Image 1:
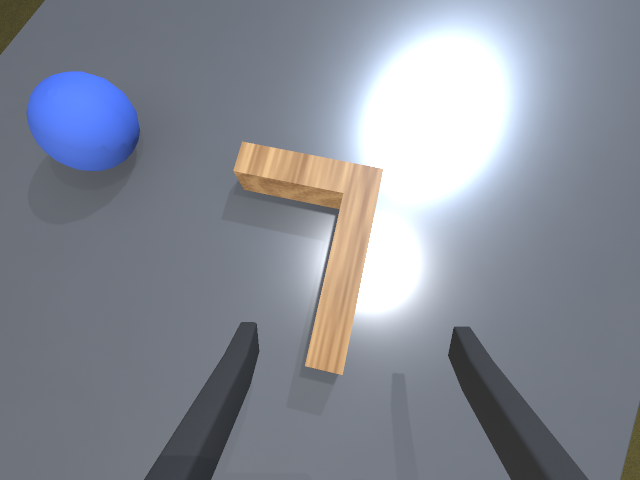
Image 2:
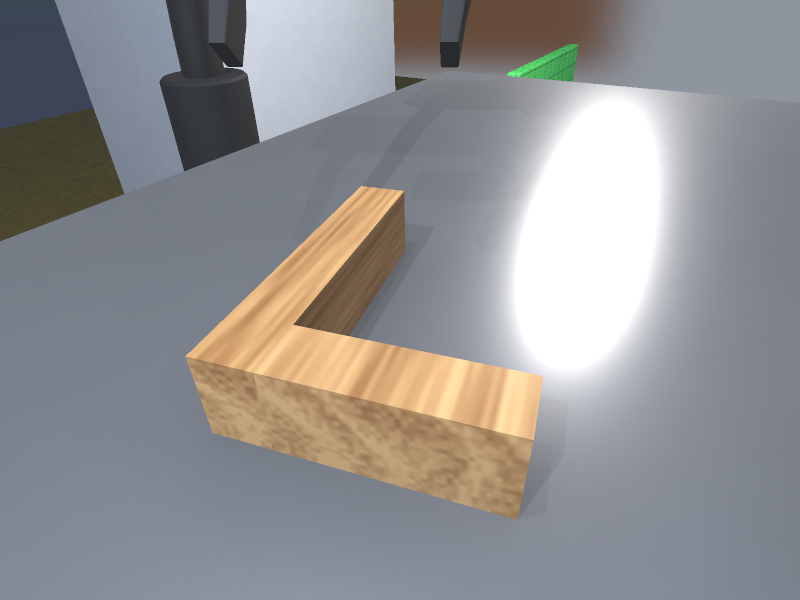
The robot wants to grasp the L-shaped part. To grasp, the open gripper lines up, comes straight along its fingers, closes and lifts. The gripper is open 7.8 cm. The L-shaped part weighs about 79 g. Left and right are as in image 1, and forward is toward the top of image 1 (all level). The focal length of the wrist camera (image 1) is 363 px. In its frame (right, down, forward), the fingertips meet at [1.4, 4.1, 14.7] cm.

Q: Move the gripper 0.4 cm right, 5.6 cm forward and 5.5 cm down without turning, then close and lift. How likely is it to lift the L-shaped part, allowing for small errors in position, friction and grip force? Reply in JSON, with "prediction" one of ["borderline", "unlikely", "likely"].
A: {"prediction": "borderline"}
